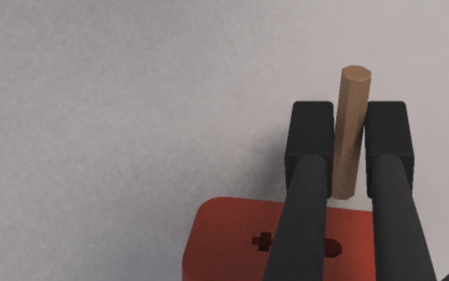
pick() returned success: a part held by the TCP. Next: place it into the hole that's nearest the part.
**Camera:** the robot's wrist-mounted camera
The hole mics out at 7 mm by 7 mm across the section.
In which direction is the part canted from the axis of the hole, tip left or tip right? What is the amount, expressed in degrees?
Right, 2°

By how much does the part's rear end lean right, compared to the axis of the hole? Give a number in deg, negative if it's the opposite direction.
-2

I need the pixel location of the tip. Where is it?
[341, 191]

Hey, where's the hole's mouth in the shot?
[329, 247]

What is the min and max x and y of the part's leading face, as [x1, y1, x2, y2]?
[329, 184, 352, 200]

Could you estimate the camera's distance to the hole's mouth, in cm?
16.6 cm

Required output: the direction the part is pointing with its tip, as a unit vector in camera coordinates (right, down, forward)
[-0.11, 0.86, 0.49]

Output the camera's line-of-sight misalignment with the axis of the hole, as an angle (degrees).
44°

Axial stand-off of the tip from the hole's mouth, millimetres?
19.7 mm

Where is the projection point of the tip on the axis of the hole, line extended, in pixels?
[338, 193]

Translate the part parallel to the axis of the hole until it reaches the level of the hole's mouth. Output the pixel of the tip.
[331, 246]
